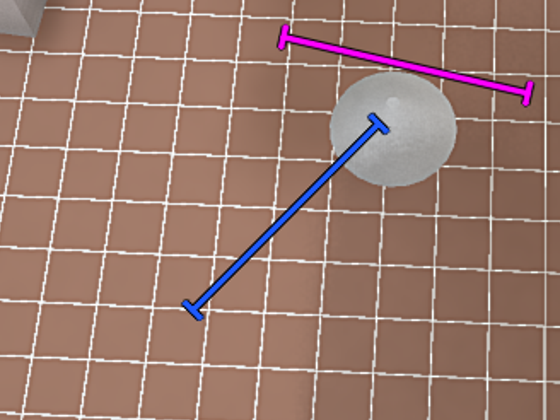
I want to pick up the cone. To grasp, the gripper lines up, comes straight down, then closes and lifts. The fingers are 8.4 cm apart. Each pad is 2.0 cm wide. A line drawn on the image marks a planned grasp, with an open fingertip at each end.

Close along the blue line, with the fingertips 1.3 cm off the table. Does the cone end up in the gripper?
No
